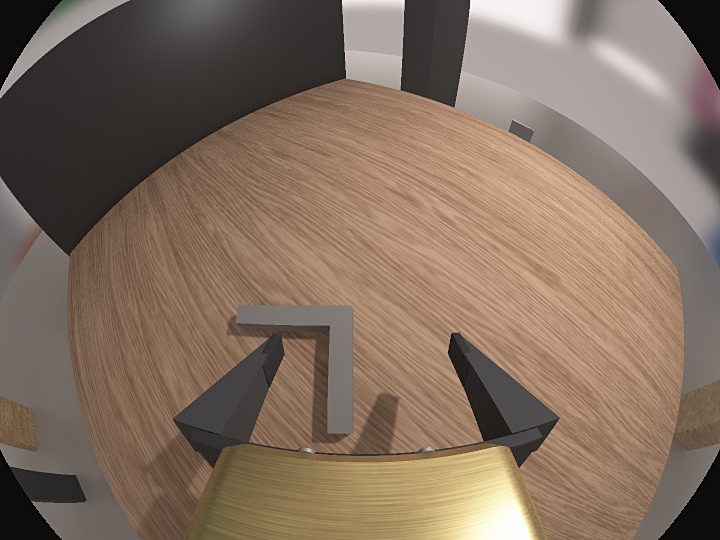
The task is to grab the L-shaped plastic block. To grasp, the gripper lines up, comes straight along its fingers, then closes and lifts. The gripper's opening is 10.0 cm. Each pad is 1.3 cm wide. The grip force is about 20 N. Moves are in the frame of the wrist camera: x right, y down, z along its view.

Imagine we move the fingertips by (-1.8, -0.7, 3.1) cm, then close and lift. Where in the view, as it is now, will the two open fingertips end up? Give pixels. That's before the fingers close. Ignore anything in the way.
(271, 321) and (410, 322)

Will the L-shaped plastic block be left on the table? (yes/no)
yes

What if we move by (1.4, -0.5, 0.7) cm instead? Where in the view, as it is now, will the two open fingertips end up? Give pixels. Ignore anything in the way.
(306, 335) and (465, 332)

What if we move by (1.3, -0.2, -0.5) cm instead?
(301, 345) and (472, 341)
